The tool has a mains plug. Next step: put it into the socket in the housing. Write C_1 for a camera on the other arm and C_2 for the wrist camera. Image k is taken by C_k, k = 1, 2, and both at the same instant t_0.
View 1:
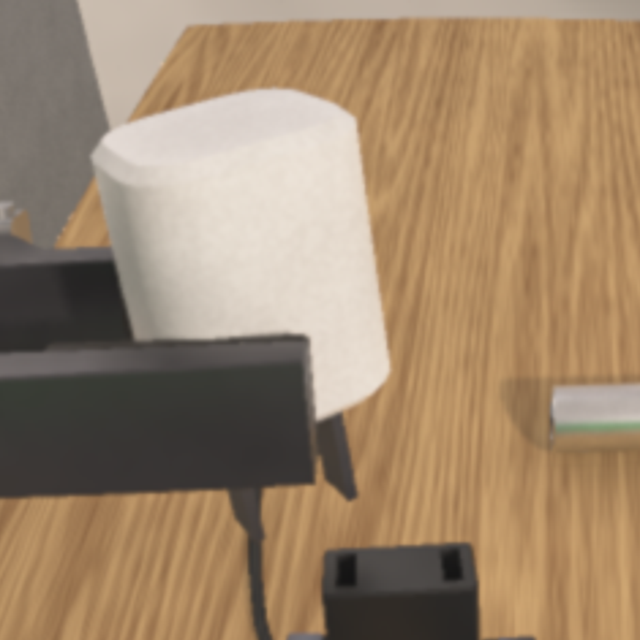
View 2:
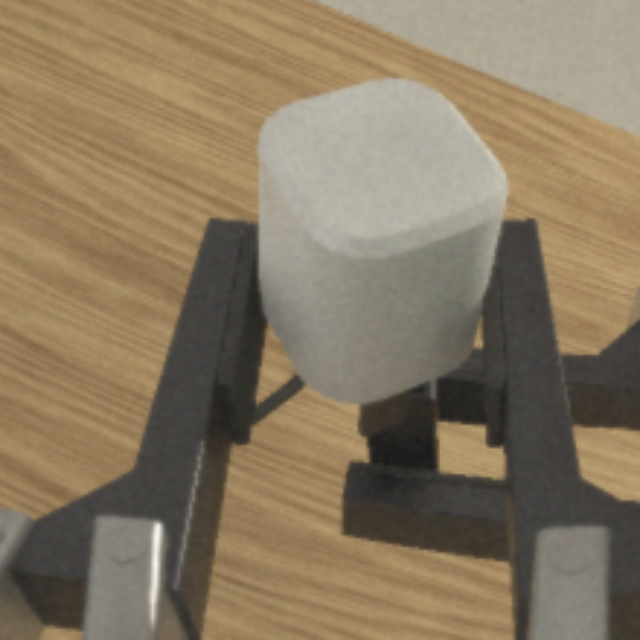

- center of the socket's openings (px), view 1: (398, 567)
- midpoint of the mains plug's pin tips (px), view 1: (296, 510)
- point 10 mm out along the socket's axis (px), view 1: (394, 496)
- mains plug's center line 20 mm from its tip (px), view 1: (265, 369)
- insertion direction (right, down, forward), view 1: [0.01, 0.94, 0.34]
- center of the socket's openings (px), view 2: (398, 354)
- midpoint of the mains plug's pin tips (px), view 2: (359, 393)
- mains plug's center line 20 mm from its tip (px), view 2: (367, 310)
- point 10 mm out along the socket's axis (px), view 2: (395, 311)
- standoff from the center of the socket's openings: 5.7 mm
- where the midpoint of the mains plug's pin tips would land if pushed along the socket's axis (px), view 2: (362, 417)
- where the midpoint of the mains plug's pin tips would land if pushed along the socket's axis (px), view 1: (301, 549)
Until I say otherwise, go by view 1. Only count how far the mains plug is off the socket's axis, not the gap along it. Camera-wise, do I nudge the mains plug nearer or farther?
nearer
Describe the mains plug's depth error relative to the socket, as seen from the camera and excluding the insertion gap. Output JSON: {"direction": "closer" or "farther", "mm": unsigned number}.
{"direction": "farther", "mm": 5.8}
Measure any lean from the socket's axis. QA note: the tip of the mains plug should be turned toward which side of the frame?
Left
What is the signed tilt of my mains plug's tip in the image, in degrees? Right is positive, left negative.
5.2°
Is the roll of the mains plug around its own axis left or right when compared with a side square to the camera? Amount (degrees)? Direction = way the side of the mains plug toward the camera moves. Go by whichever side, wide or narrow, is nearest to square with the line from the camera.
18.7° right
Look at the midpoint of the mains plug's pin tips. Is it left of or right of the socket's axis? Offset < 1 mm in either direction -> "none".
left
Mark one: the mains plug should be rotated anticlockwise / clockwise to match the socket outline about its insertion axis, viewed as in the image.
clockwise
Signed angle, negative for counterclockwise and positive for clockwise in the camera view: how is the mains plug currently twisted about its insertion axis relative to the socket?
-29.2°
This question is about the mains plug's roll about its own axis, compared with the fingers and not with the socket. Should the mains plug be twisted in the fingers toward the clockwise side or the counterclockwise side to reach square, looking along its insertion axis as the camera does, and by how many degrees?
the clockwise side, 29.5 degrees
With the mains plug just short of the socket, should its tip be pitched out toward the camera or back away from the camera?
Out toward the camera
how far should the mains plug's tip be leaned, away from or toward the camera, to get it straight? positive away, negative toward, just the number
-6.7°
